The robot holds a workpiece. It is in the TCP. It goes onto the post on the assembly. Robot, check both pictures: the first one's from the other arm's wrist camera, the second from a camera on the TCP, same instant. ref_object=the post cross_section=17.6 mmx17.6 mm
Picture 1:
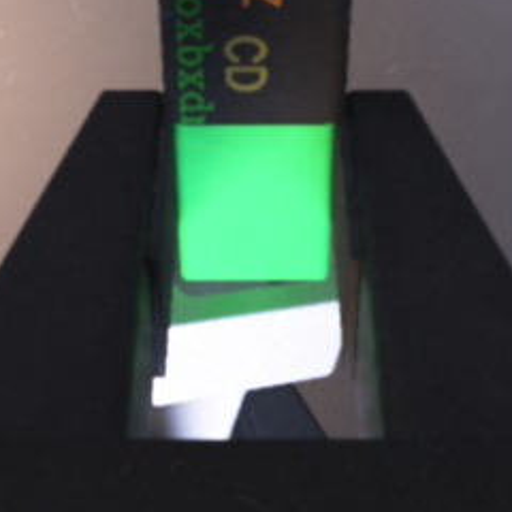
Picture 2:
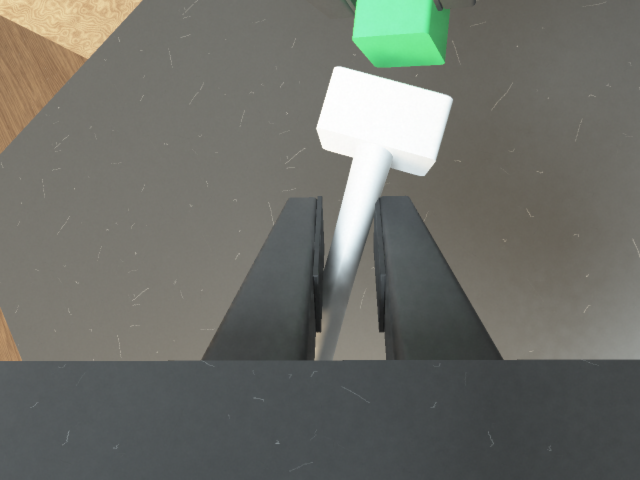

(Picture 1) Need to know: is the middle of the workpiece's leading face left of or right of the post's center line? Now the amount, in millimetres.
left, 4 mm
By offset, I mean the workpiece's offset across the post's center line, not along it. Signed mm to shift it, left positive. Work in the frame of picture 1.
-4 mm
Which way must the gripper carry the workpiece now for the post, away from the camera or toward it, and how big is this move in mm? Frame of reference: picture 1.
Toward the camera, 8 mm.
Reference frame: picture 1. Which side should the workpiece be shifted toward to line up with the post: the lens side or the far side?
the lens side
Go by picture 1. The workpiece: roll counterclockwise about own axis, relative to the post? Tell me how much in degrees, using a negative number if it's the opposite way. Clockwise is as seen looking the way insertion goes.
-21
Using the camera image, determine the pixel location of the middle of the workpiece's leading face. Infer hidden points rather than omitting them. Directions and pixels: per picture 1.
(227, 238)
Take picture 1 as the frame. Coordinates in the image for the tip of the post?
(254, 230)
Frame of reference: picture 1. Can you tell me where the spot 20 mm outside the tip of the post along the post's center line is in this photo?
(254, 342)
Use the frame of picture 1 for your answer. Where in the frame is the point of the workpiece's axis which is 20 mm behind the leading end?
(204, 341)
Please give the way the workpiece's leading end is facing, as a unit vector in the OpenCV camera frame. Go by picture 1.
[0.18, -0.76, -0.62]
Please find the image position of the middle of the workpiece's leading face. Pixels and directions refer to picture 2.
(390, 96)
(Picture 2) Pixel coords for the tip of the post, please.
(399, 51)
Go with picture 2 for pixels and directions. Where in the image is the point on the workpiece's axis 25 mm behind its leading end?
(362, 195)
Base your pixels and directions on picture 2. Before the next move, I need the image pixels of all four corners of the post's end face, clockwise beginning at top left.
(350, 37), (427, 32), (446, 64), (376, 68)
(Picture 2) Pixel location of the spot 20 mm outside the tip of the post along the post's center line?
(390, 135)
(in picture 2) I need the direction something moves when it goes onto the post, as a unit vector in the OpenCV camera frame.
[0.12, -0.99, 0.10]
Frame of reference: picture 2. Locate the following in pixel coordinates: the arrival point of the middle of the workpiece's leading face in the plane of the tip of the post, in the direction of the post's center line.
(394, 64)
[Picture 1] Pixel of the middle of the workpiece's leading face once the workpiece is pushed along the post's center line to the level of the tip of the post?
(226, 191)
